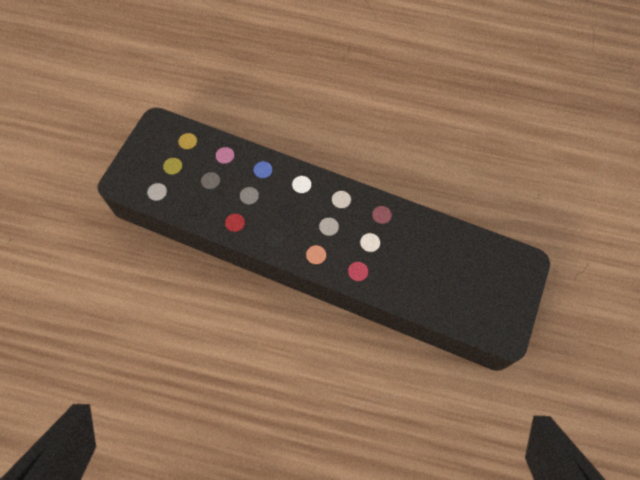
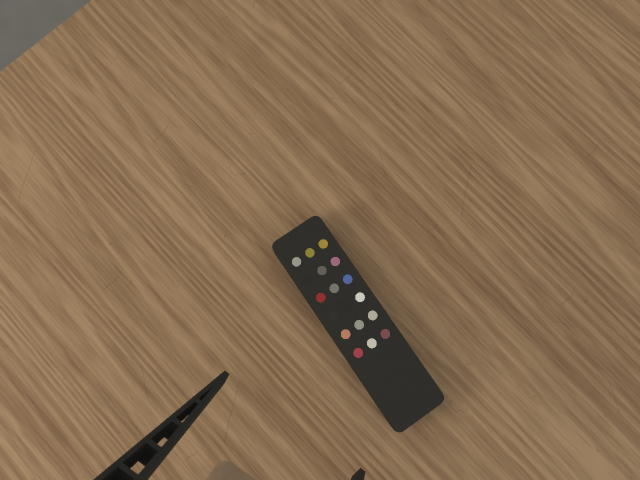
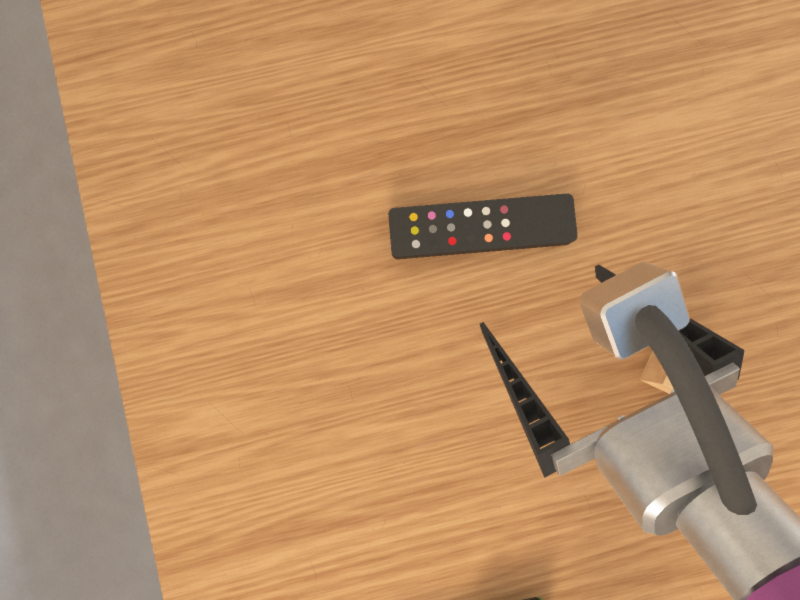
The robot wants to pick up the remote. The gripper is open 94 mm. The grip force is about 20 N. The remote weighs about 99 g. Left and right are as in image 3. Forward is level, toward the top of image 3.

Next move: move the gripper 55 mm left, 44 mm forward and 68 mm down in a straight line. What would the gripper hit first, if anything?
The remote
